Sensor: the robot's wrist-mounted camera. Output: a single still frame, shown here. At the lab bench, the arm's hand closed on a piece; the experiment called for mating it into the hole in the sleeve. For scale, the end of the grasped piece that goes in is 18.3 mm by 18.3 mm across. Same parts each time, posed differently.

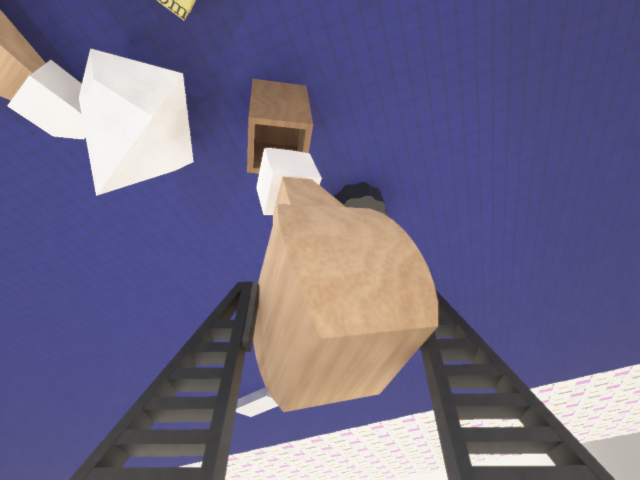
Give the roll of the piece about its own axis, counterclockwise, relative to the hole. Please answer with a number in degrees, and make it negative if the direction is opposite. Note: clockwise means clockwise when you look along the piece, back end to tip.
-7.0
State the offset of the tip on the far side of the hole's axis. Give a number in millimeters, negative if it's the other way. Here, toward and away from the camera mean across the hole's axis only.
+2
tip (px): (278, 159)
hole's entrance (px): (278, 149)
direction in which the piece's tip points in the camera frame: [-0.28, -0.69, 0.67]
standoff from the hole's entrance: 4 mm

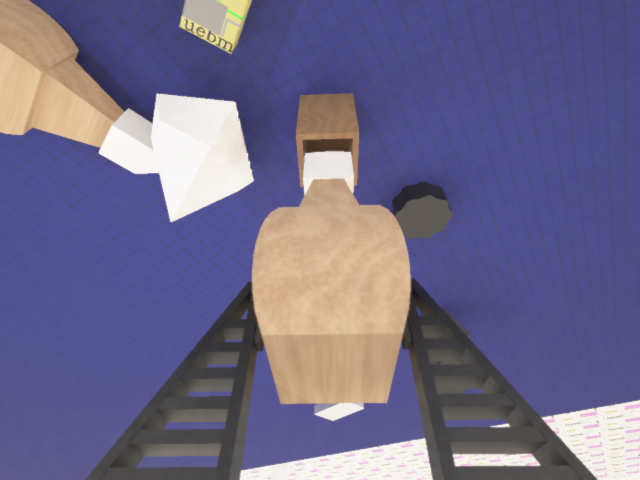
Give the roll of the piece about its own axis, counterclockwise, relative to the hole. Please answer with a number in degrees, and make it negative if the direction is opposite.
0.0
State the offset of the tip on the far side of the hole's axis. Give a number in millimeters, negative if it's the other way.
0
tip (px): (328, 161)
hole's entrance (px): (328, 161)
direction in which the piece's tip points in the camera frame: [0.00, -0.69, 0.73]
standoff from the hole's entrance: 0 mm

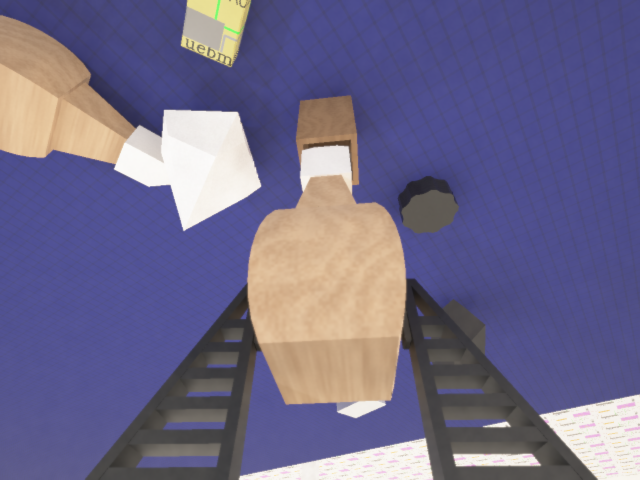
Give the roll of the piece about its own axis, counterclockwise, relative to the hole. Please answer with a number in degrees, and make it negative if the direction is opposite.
-1.0
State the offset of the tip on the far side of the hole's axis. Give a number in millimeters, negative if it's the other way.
-6
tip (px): (326, 156)
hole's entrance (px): (328, 163)
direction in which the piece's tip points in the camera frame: [0.00, -0.71, 0.70]
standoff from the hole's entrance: 4 mm

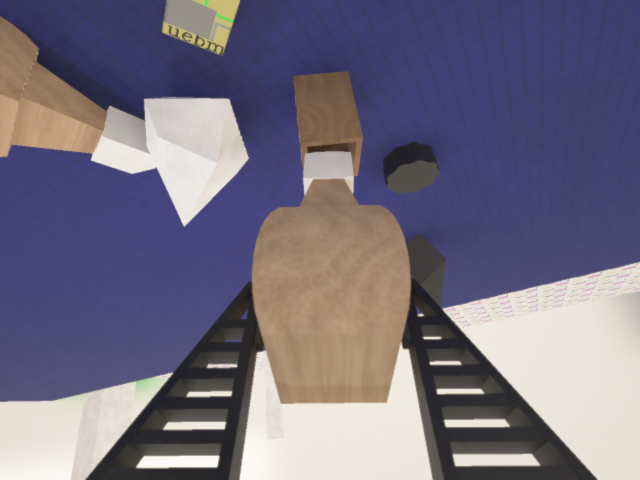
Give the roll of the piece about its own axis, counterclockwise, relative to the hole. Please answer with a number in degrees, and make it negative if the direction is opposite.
+0.2
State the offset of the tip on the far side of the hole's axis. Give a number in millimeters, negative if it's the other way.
-4
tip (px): (328, 161)
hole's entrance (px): (331, 160)
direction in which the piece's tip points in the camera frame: [0.00, -0.69, 0.73]
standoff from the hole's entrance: 3 mm

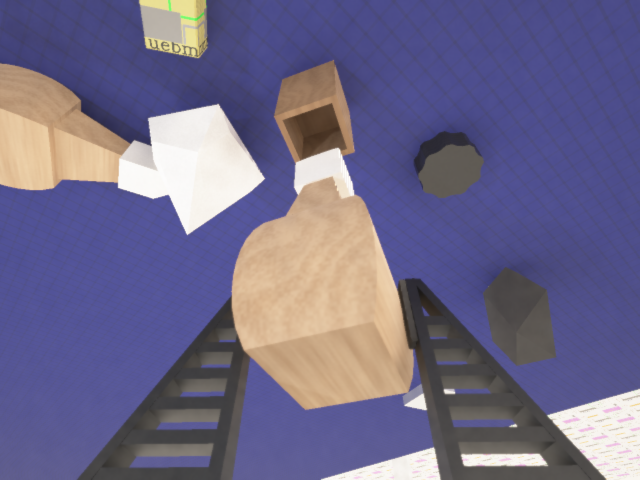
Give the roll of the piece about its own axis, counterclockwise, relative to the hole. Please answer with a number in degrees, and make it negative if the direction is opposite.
+1.4
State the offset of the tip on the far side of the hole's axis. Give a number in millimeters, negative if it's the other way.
+12
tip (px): (324, 162)
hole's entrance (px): (315, 134)
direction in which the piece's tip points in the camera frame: [-0.01, -0.68, 0.73]
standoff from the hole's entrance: 1 mm

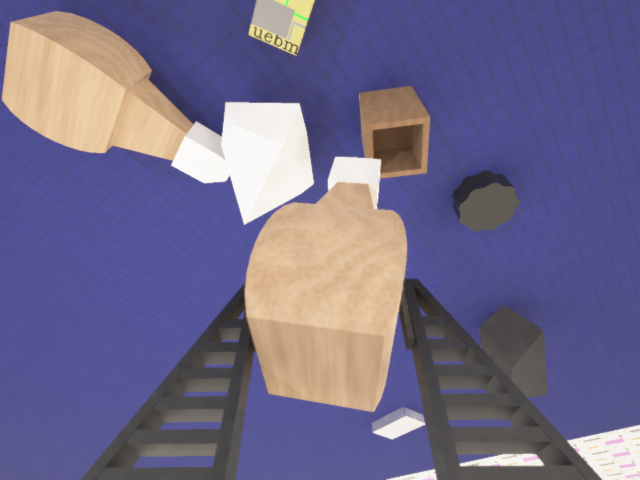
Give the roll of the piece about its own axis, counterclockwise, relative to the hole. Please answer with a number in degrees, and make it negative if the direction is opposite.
-5.9
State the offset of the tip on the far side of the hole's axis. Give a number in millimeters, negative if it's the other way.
+1
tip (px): (359, 167)
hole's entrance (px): (397, 150)
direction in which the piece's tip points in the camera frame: [0.19, -0.65, 0.74]
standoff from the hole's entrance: 4 mm

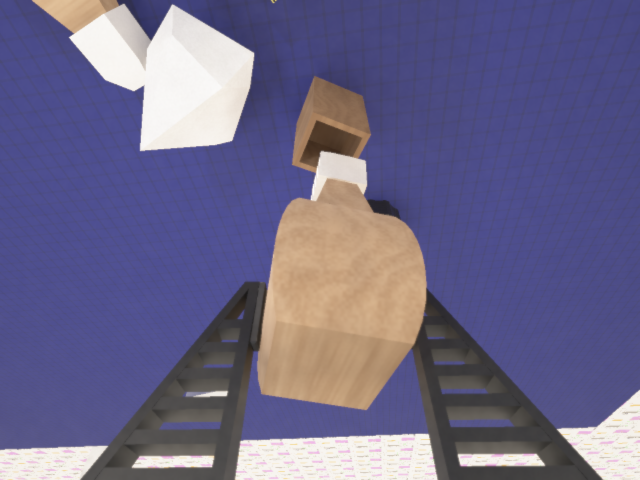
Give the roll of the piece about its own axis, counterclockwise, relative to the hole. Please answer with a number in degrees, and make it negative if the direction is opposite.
+10.6
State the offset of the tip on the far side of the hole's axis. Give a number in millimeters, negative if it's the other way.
+6
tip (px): (338, 164)
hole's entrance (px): (330, 150)
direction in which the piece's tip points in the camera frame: [0.06, -0.67, 0.74]
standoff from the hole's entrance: 3 mm
